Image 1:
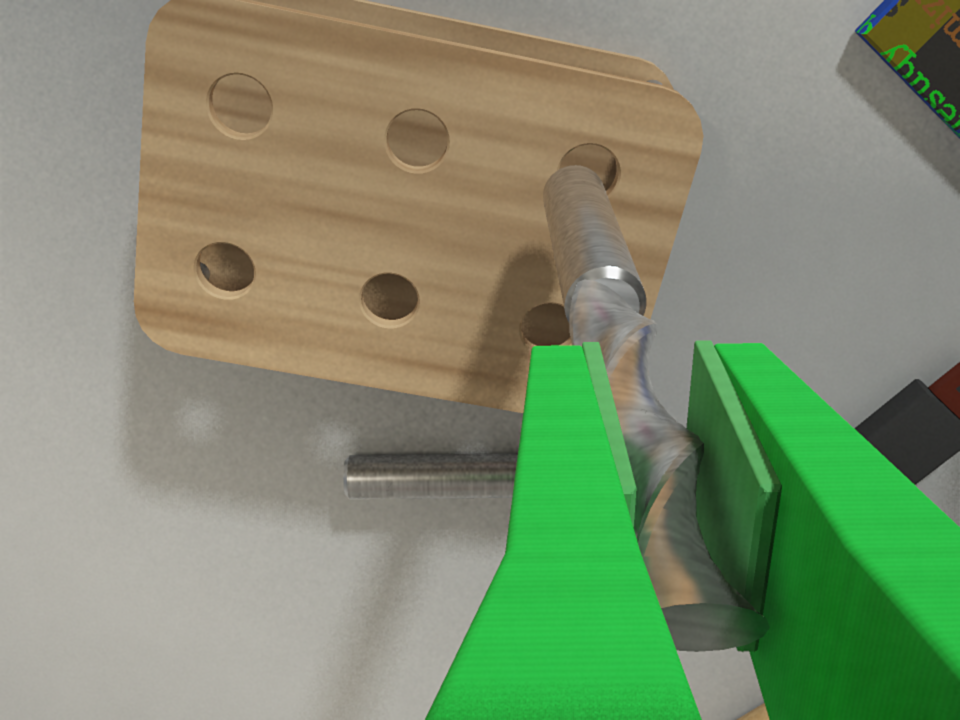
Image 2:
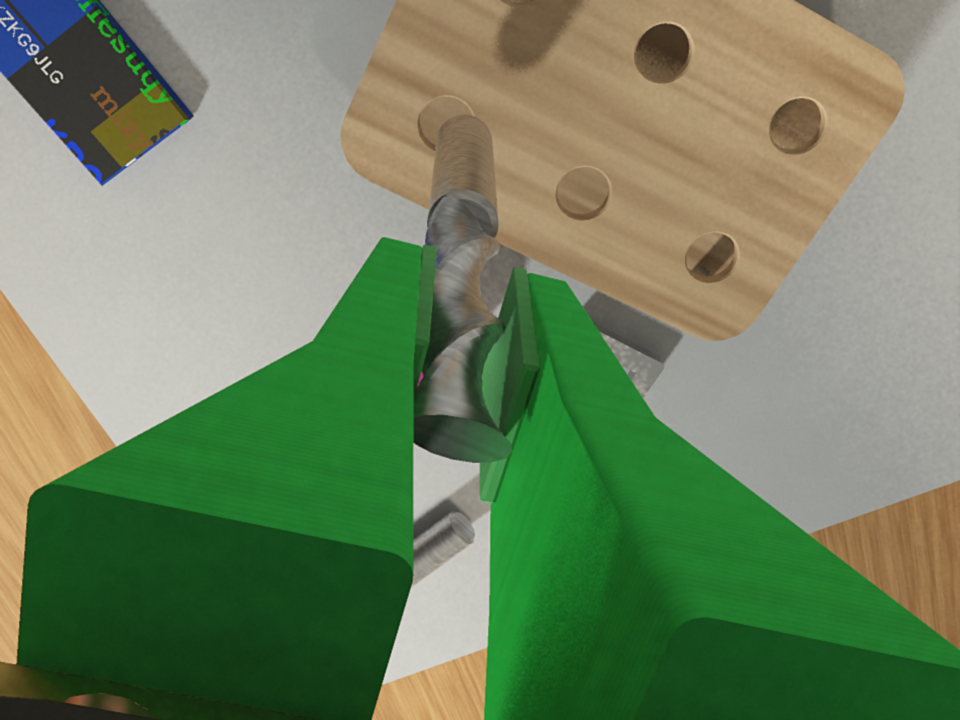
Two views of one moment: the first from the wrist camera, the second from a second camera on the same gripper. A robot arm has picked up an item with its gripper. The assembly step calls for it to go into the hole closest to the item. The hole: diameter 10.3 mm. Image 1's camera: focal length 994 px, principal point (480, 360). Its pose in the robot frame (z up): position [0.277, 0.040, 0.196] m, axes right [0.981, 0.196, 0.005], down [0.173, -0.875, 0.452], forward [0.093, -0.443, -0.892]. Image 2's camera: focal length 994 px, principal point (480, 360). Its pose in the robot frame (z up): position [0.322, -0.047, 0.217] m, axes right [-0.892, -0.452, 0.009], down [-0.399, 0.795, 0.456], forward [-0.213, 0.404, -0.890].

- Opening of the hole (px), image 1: (588, 175)
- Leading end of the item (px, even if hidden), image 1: (573, 193)
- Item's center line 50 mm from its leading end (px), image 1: (610, 322)
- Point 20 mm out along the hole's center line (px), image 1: (601, 212)
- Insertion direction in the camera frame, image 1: [0.00, -0.45, 0.89]
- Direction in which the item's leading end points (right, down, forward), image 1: [0.00, -0.45, 0.89]
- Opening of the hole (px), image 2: (446, 124)
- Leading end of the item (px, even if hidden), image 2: (464, 140)
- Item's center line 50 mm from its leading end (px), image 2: (462, 237)
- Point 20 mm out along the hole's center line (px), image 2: (444, 153)
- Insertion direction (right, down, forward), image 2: [-0.01, -0.46, 0.89]
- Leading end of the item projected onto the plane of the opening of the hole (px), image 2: (464, 127)
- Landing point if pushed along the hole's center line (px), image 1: (568, 177)
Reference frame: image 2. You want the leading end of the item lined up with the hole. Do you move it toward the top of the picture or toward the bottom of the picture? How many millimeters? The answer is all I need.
Up, 1 mm
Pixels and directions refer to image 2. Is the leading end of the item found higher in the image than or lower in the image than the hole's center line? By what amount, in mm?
Lower, 1 mm
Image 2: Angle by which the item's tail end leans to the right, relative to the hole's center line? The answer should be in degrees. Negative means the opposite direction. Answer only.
0
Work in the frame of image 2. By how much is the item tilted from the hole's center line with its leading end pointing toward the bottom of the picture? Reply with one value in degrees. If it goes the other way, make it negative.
0
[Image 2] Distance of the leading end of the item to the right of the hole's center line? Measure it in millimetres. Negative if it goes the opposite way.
3
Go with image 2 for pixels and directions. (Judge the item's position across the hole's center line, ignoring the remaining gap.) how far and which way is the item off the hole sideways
3 mm right
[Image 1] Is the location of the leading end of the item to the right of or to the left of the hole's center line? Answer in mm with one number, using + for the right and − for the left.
-3
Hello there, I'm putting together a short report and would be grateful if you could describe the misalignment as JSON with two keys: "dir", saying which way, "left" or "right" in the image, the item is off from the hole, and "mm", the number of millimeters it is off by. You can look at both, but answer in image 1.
{"dir": "left", "mm": 3}
